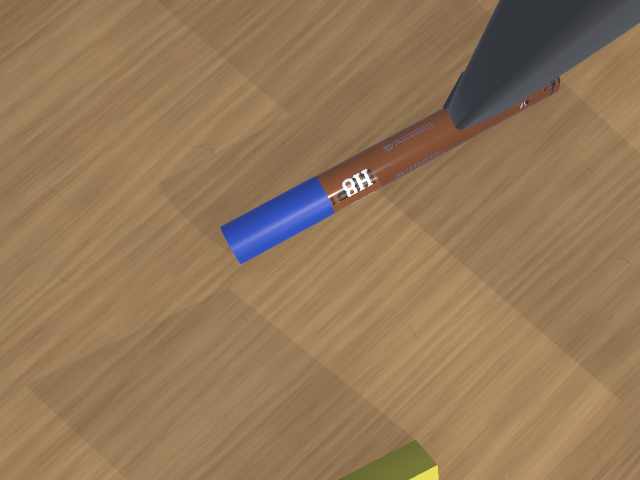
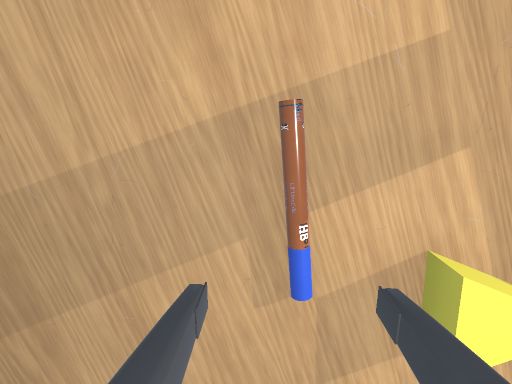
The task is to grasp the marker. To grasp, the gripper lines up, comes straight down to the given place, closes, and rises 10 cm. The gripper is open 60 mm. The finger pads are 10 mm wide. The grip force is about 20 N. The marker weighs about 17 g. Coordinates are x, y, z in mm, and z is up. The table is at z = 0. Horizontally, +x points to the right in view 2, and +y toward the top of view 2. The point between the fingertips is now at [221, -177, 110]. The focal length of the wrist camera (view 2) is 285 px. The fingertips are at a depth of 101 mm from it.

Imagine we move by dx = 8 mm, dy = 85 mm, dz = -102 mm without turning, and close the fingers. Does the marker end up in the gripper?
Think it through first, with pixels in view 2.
Open fingertips: [246, 85] and [341, 85]
Their height above the table: 8 mm
Way in: clear.
Between the pads: nothing. They close 3 mm to the side of it.
Answer: No

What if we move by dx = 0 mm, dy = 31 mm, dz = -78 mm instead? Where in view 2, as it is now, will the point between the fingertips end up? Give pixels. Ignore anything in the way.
[281, 176]

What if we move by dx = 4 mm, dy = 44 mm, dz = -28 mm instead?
[296, 165]

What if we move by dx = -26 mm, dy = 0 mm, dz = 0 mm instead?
[217, 296]

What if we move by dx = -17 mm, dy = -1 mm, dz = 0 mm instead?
[243, 298]
